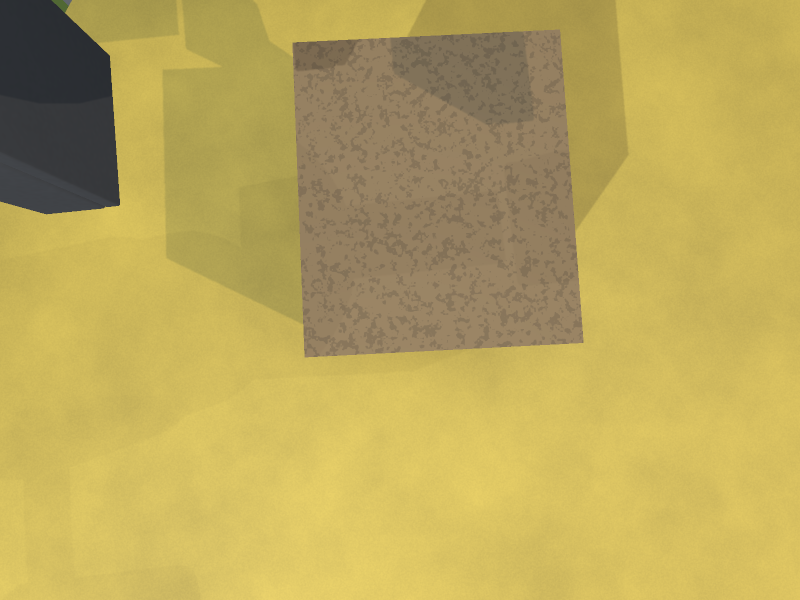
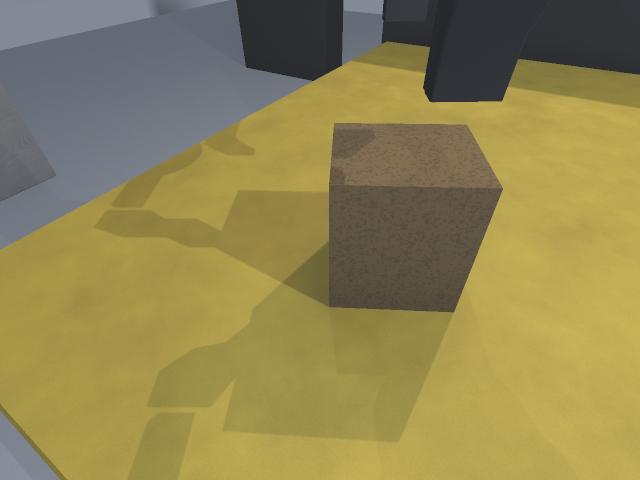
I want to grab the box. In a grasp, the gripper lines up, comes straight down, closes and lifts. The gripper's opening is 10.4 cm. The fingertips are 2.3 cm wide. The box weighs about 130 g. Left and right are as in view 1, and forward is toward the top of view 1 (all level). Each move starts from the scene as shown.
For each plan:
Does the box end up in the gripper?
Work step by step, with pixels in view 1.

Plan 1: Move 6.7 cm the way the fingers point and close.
Open fingertips: [254, 227] and [614, 190]
Their height above the table: 7.8 cm
Way in: clear.
The fingers overlap it by 1.7 cm from their tips.
Width at the pads: 6.9 cm
Once gripped, the pads press on it head-on.
Weight: about 130 g
Center of mass: [425, 229], 0.1 cm horizontally from the middle of where it's gripped
The pads can hold that.
Answer: Yes.

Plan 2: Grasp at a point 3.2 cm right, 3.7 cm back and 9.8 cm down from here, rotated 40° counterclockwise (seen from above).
Open fingertips: [415, 445] and [621, 230]
Their height above the table: 4.7 cm
Way in: clear.
The fingers overlap it by 4.8 cm from their tips.
They meet a corner or a slope.
That's too steep for friction to hold.
Answer: No.

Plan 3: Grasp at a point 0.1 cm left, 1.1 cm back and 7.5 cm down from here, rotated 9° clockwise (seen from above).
Open fingertips: [258, 245] and [602, 261]
Their height above the table: 7.0 cm
Way in: clear.
The fingers overlap it by 2.5 cm from their tips.
Width at the pads: 7.0 cm
Once gripped, the pads press on it about 5° from head-on.
Weight: about 130 g
Center of mass: [425, 229], 1.2 cm horizontally from the middle of where it's gripped
The pads can hold that.
Answer: Yes.

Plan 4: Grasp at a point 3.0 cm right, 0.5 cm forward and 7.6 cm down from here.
Open fingertips: [360, 219] and [697, 184]
Their height above the table: 6.9 cm
Way in: a finger hits the box at [350, 239].
Answer: No.

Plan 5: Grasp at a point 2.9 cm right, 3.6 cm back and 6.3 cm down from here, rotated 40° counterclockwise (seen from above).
Open fingertips: [411, 473] and [672, 200]
Their height above the table: 8.3 cm
Way in: clear.
The fingers overlap it by 1.2 cm from their tips.
They meet a corner or a slope.
That's too steep for friction to hold.
Answer: No.
